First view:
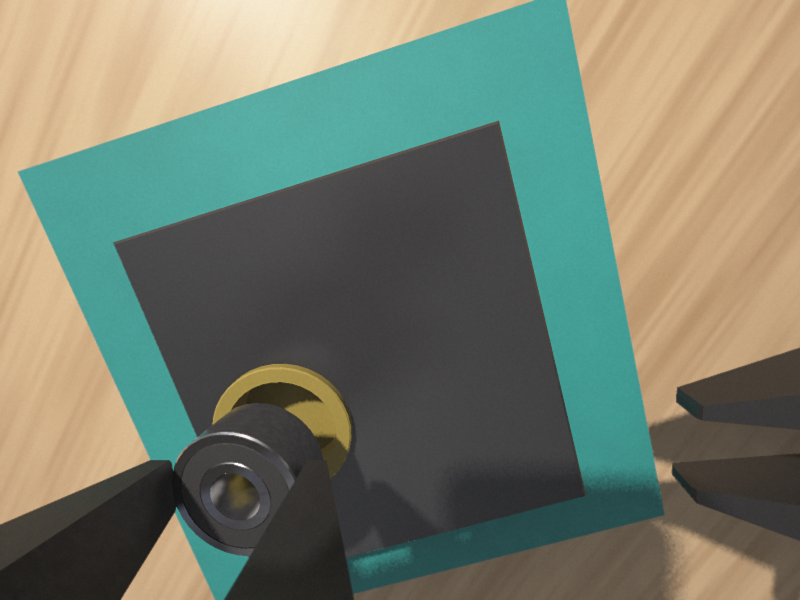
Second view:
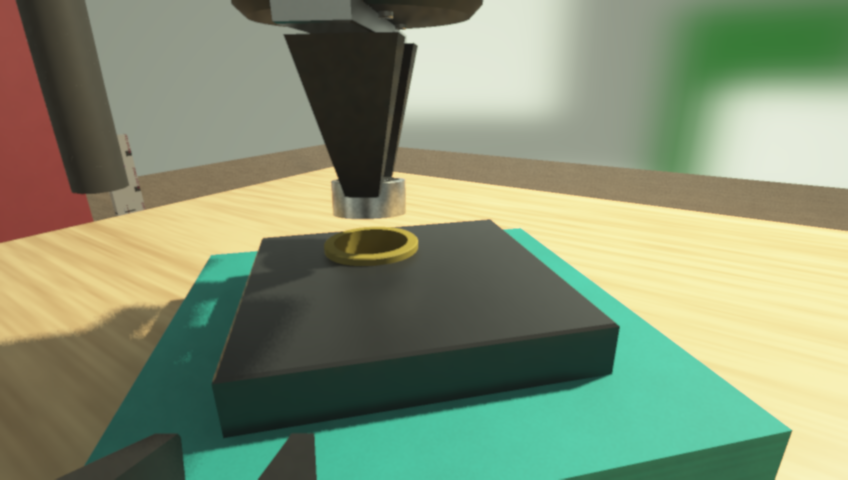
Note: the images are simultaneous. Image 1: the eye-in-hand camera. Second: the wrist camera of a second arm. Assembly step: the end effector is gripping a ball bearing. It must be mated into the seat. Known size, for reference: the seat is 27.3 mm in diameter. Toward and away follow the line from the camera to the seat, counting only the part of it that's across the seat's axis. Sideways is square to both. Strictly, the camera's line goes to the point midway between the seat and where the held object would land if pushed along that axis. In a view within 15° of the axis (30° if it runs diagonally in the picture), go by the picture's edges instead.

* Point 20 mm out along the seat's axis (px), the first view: (250, 487)
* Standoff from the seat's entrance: 11 mm
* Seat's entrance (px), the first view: (281, 434)
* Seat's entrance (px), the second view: (371, 240)
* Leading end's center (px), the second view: (369, 213)
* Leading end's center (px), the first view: (265, 459)
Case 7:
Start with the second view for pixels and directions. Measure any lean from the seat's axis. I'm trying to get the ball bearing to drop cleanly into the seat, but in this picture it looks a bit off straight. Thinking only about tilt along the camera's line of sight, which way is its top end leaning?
Away from the camera
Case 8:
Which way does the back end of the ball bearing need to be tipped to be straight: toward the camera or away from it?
The back end needs to be tipped toward the camera.
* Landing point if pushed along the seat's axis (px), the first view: (280, 434)
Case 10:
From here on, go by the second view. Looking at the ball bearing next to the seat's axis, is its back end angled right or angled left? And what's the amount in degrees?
Right, 1 deg
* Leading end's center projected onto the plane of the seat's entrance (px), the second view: (371, 240)
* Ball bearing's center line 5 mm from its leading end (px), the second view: (369, 199)
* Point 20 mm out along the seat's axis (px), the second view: (368, 187)
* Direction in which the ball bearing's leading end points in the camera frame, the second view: [0.01, 0.97, 0.23]
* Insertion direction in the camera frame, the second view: [0.01, 0.93, 0.36]
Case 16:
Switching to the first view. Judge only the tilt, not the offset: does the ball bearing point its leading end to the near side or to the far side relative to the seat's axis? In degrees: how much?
Near side, 4 deg
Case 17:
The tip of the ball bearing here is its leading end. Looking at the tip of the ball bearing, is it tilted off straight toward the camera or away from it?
Toward
